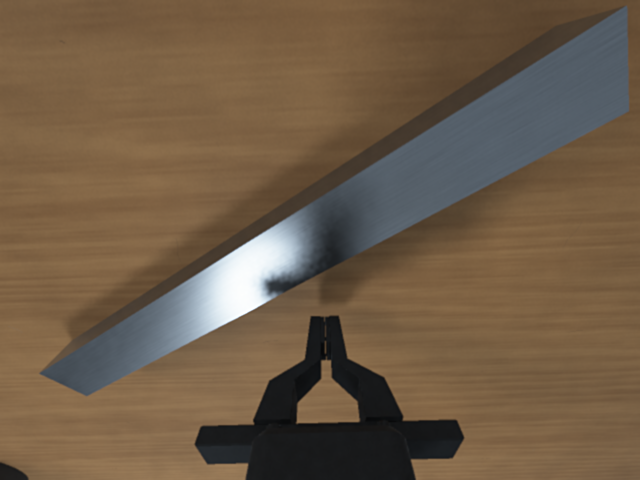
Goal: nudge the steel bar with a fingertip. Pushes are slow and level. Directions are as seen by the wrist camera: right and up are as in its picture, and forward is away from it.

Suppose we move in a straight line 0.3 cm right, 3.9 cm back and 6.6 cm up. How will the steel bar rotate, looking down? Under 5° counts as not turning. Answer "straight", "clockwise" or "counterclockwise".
counterclockwise
